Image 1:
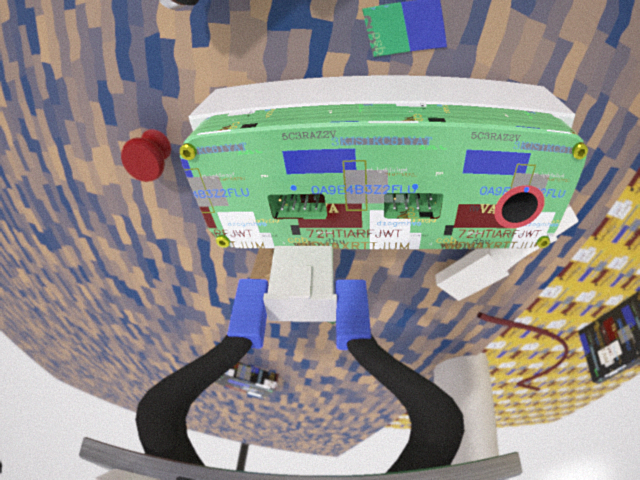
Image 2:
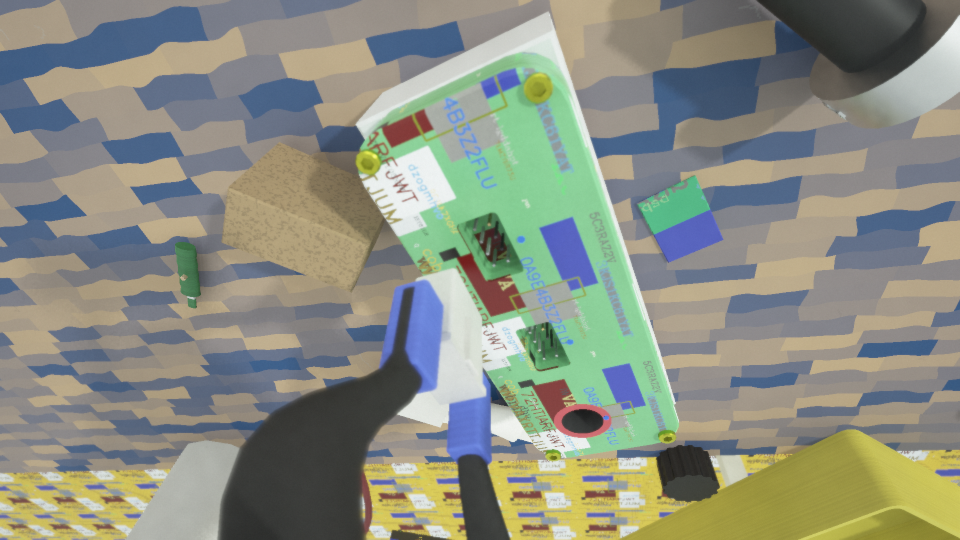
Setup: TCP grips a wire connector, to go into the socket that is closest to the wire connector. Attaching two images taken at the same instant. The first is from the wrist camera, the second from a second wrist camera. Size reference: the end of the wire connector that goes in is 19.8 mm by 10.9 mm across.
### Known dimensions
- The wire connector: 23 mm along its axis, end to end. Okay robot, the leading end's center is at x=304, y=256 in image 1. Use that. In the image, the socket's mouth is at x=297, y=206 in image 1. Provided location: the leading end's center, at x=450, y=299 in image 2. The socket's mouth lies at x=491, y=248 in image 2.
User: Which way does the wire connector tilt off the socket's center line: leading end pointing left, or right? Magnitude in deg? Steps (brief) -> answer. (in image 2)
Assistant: Leading end at x=450, y=299
20 mm back along its center line: x=445, y=363
If it were straight, that would be at x=437, y=359
The difference has a component of 8.6 px right
At about 4.52 px/mm, that's 8.6 / 4.52 = 1.9 mm
Its tail end leans asin(1.9 / 20) = 5° that way, so its leading end points left
So: left, 5°
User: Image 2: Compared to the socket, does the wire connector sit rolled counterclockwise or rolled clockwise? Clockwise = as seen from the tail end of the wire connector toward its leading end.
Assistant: clockwise
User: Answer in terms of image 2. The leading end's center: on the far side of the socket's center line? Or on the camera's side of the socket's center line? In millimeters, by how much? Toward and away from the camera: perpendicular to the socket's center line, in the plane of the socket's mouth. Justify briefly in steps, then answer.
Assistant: Image 2: leading end at x=450, y=299, socket at x=491, y=248
Image 1: leading end at x=304, y=256, socket at x=297, y=206
Let g be the gap along the axis, d the offset away from image 2's camera, and s the offset to the right in image 2
s ≈ -8.4 mm
In image 2 it looks 14.1 mm out along the axis: 0.57 g + 0.82 d + 0.05 s = 14.1
In image 1 it looks 6.4 mm across the axis (right is positive): 0.97 d + 0.24 s = 6.4
Solving: g = 13.0 mm, d = 8.7 mm
So: far side, 8.7 mm
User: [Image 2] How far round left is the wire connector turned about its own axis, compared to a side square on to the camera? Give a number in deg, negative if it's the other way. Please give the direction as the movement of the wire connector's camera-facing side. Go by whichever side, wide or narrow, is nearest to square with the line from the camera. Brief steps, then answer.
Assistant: Across its leading end, its midline runs from x=430, y=304 to x=470, y=294
Square to the camera, that would run from x=428, y=298 to x=471, y=300
So it's rolled about 25° left
So: 25
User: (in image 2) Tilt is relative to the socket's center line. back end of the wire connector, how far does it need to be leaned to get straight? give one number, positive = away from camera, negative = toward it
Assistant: -3°
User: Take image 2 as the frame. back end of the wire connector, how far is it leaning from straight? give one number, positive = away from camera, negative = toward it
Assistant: +3°
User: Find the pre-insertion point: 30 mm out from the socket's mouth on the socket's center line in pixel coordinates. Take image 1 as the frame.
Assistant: x=281, y=273
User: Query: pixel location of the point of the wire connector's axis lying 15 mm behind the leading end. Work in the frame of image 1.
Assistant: x=302, y=290
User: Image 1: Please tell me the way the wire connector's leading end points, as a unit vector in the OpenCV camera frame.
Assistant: [0.00, -0.66, 0.75]
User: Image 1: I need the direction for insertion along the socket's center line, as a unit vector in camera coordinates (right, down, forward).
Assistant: [0.10, -0.70, 0.71]
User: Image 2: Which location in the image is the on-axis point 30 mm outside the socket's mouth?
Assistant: x=481, y=328
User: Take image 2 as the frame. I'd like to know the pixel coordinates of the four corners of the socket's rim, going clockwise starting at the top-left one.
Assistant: x=455, y=225, x=495, y=210, x=525, y=271, x=487, y=282
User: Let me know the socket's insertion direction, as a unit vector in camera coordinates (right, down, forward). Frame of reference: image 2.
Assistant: [0.09, -0.60, 0.79]
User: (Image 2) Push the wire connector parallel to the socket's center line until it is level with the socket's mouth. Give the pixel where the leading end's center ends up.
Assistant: x=456, y=268
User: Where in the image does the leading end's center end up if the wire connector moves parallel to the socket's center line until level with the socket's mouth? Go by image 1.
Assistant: x=309, y=230
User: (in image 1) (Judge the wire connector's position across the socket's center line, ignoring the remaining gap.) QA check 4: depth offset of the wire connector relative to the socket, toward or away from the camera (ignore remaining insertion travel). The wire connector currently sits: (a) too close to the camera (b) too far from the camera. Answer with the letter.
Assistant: b
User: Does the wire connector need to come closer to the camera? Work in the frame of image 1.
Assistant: Yes.
